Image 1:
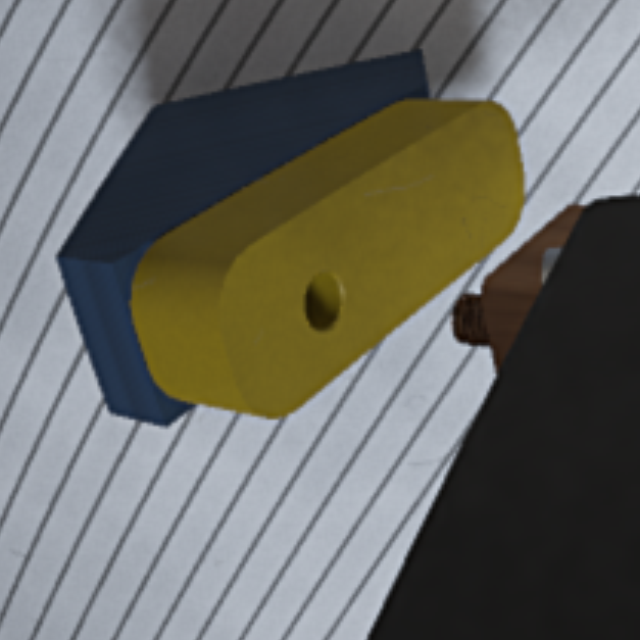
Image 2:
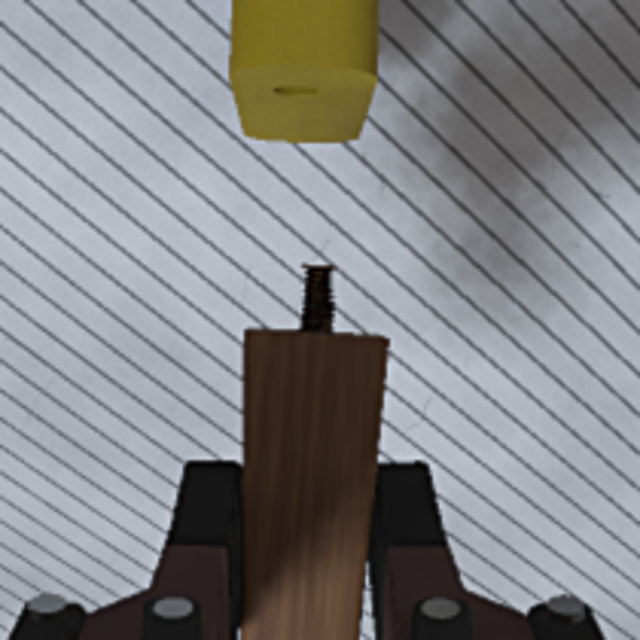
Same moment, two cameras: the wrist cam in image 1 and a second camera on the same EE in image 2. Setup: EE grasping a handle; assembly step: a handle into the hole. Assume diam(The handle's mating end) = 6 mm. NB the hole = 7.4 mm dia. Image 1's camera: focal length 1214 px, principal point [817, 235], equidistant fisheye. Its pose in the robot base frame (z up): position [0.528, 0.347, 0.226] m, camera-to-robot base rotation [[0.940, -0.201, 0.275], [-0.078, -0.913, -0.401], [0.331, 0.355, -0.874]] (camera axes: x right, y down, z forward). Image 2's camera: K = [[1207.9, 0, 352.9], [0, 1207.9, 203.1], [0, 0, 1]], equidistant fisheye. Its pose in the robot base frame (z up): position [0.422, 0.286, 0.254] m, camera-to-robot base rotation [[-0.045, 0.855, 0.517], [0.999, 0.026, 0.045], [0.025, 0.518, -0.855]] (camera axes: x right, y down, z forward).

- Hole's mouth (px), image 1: [324, 301]
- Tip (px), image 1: [464, 318]
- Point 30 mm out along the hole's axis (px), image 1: [516, 323]
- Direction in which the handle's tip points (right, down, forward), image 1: [-0.96, -0.07, 0.27]
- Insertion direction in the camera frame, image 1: [-0.95, -0.06, 0.32]
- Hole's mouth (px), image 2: [296, 91]
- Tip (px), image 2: [319, 265]
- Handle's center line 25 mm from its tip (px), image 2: [310, 428]
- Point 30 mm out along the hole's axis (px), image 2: [291, 277]
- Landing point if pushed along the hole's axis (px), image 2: [324, 83]
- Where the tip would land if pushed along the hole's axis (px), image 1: [281, 296]
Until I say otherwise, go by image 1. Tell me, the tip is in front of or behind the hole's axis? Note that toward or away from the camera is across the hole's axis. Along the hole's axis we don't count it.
In front
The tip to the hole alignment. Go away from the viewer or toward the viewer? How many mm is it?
Away, 8 mm
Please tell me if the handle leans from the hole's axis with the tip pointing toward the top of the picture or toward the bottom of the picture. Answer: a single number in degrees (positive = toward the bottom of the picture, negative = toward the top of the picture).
-0.6
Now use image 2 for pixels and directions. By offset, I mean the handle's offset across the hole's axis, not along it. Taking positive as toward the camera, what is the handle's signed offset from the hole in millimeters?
+7 mm
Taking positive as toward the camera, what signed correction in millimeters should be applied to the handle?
-7 mm
